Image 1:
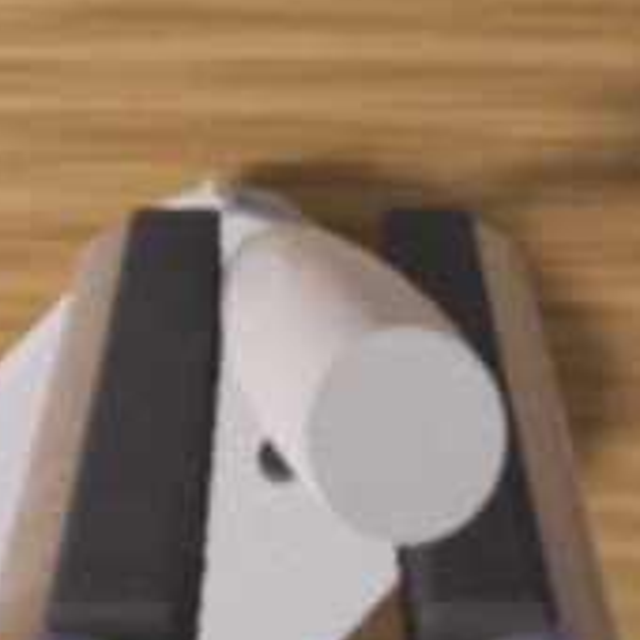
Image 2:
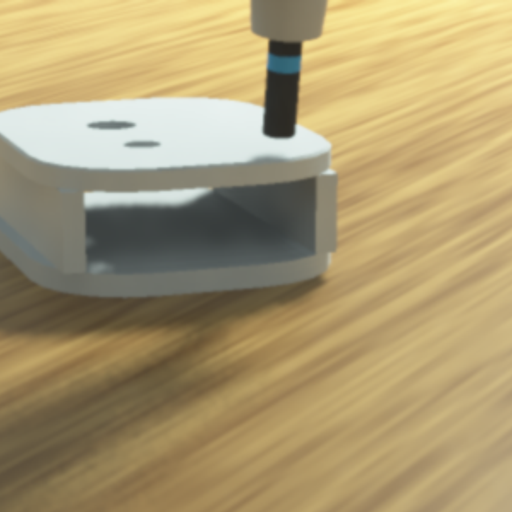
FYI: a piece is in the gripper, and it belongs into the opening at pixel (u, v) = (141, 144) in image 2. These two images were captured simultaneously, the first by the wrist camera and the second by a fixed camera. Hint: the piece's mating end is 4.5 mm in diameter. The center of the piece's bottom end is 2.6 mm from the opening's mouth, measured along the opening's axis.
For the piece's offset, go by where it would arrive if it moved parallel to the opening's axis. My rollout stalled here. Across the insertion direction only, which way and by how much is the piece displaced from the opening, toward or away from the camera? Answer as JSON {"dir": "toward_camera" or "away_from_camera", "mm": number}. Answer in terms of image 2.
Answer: {"dir": "toward_camera", "mm": 6.9}
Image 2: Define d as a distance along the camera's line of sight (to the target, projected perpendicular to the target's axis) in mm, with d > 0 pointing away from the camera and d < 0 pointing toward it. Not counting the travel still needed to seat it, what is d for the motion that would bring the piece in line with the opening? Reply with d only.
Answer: 6.9
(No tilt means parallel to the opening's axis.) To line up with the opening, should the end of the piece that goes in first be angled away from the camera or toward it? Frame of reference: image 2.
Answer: toward
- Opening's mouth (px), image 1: (283, 458)
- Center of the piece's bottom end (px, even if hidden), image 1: (262, 263)
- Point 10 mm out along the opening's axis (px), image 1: (285, 499)
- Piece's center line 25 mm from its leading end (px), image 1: (290, 297)
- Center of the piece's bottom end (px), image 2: (278, 134)
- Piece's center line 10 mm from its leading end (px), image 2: (284, 60)
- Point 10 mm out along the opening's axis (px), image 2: (140, 70)
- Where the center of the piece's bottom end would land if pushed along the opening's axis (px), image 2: (278, 153)
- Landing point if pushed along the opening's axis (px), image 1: (262, 258)
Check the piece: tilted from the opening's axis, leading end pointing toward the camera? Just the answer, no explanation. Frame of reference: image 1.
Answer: No
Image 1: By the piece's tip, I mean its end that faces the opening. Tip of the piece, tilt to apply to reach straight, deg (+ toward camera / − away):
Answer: 6°
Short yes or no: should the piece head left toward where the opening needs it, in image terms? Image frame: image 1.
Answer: No
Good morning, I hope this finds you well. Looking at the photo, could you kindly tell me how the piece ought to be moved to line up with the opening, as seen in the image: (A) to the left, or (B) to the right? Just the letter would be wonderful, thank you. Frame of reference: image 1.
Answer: B
